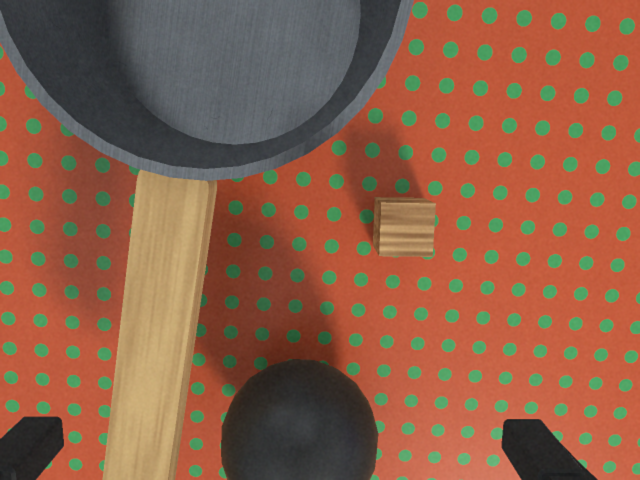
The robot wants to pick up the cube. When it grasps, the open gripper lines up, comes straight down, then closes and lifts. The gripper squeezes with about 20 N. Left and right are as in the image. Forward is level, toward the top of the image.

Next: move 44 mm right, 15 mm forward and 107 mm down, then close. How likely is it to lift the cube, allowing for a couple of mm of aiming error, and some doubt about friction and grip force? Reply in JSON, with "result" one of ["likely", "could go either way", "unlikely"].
{"result": "could go either way"}

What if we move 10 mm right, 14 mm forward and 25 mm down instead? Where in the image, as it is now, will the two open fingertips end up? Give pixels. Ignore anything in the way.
[146, 323] and [506, 326]

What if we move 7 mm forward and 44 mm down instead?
[136, 325] and [447, 327]

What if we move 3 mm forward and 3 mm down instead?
[70, 410] and [496, 412]
